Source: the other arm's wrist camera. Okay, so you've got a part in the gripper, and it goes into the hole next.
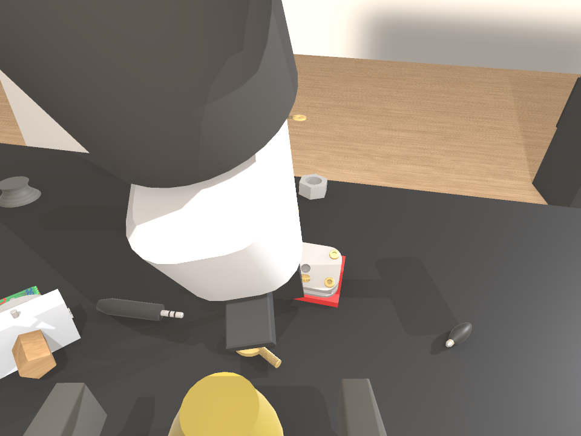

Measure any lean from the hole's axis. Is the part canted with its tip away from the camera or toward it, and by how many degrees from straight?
Tip away from the camera, 15.1°
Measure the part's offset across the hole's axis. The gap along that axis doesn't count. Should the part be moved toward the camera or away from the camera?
away from the camera
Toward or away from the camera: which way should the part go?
Away from the camera
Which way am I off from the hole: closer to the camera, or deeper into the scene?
Closer to the camera.
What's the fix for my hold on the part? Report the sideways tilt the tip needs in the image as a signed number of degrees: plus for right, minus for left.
-26.0°
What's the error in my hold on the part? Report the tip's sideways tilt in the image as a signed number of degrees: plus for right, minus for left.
26.0°
